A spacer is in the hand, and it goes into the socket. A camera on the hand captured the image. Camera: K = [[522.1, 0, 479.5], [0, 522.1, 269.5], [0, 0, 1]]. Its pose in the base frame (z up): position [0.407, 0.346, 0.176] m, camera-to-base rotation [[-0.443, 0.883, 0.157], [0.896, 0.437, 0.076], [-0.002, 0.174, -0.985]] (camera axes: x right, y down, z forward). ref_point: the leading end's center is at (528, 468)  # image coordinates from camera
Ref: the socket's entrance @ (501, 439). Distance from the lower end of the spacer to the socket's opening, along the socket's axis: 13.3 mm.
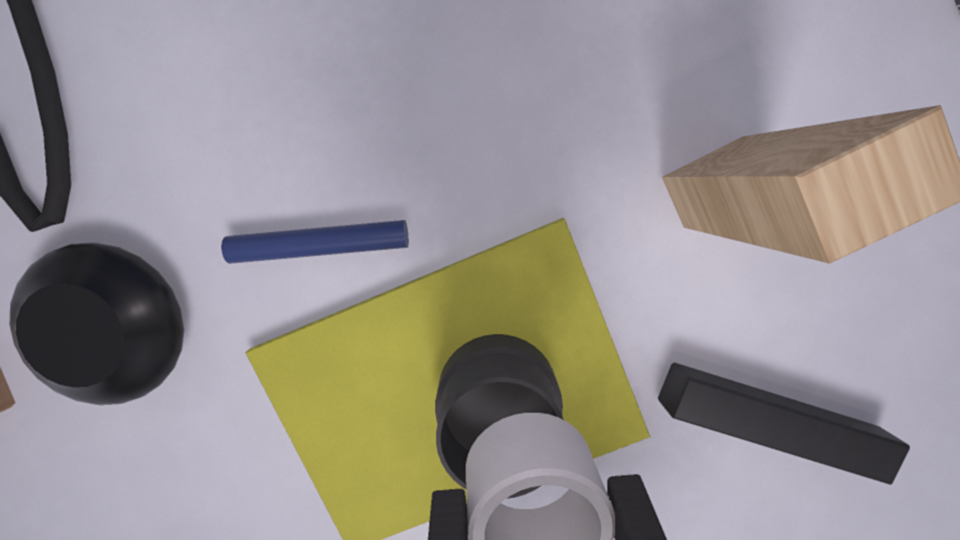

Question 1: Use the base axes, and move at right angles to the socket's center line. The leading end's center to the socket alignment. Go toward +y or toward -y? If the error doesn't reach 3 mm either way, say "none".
-y
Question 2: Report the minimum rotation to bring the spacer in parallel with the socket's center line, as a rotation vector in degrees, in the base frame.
[5, -5, 0]
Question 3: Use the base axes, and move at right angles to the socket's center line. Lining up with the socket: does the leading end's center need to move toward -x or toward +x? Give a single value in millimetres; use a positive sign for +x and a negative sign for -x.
+2.1
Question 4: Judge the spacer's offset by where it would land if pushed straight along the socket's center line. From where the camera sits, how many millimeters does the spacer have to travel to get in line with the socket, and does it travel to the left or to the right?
6.4 mm, to the left
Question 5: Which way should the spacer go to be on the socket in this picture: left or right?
left
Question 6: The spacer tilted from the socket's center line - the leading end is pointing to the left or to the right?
left
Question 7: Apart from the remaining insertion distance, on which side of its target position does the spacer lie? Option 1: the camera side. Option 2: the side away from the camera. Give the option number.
2
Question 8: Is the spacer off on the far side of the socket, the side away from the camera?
Yes
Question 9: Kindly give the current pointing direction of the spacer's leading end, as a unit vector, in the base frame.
[-0.08, -0.10, -0.99]
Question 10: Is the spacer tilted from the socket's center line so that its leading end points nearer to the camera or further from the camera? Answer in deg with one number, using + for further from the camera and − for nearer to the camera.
-7
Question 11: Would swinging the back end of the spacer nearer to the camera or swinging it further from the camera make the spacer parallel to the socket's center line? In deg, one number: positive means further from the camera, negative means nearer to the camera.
-7
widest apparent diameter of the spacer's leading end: 126 px
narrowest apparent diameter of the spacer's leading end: 106 px
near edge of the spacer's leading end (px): (522, 413)
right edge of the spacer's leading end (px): (590, 459)
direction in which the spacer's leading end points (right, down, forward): [-0.05, -0.28, 0.96]
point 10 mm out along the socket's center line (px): (502, 458)
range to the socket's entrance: 15.5 cm
